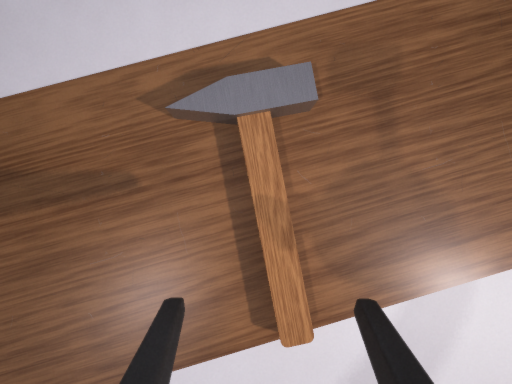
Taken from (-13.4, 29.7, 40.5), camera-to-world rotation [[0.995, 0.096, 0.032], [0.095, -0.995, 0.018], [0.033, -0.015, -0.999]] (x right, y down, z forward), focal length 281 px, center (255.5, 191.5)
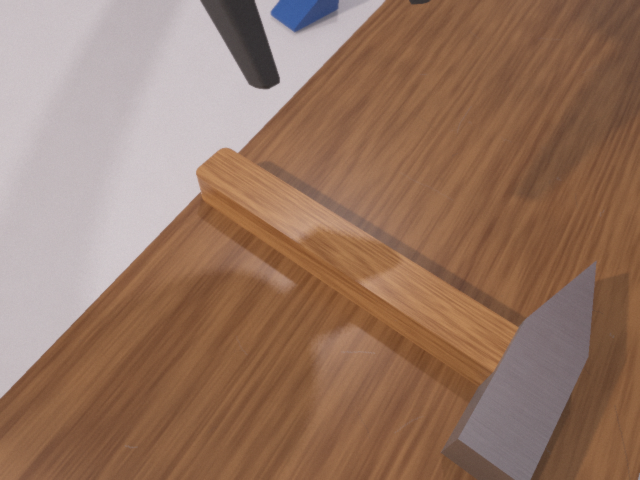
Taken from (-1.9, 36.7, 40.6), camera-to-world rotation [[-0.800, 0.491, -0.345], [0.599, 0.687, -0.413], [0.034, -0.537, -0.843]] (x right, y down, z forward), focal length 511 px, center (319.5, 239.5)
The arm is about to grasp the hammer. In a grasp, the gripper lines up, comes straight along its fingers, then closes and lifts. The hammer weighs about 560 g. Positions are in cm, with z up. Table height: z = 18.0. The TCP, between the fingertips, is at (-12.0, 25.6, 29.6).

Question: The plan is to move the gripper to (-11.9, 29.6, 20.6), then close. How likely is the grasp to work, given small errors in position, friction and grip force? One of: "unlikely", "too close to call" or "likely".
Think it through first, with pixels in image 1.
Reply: Open fingertips: (220, 198) and (313, 199)
Their height above the table: 2.6 cm
Way in: clear.
Between the pads: nothing. They close 0.3 cm short of it.
Answer: unlikely
